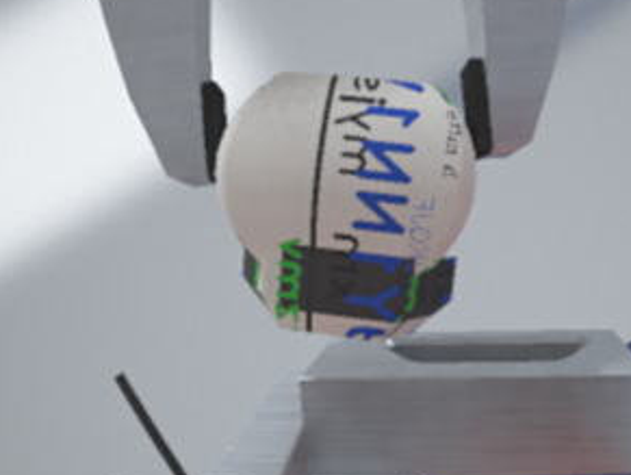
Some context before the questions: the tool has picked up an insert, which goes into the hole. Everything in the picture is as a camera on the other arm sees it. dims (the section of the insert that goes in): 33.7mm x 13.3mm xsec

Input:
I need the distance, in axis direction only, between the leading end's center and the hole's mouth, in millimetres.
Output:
6.2 mm

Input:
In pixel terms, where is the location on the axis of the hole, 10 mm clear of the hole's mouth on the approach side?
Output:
[486, 289]

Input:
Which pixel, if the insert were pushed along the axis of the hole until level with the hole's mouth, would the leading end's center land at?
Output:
[337, 368]

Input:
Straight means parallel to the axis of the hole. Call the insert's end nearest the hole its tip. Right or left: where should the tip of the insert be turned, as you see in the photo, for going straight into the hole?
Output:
right

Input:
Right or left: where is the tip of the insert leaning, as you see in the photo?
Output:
left

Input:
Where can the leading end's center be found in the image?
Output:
[334, 329]

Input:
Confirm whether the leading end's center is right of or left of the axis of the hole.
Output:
left

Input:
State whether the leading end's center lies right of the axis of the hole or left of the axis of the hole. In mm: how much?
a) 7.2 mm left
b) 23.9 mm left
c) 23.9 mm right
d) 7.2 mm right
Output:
b

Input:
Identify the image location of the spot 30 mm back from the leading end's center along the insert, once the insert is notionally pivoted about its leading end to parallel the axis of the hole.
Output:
[325, 127]

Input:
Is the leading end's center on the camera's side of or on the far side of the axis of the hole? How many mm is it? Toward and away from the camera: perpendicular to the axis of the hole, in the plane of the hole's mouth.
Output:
camera's side, 9.0 mm

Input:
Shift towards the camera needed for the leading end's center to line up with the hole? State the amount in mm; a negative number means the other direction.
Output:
-9.0

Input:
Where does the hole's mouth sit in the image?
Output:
[487, 348]

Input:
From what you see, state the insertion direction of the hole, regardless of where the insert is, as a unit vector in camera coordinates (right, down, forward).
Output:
[0.02, 0.97, 0.22]

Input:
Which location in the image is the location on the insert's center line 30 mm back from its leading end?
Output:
[356, 128]

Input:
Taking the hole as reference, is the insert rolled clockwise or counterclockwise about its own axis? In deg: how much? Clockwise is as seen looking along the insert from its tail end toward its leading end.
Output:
0°

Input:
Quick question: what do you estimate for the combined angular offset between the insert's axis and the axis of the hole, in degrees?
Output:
9°
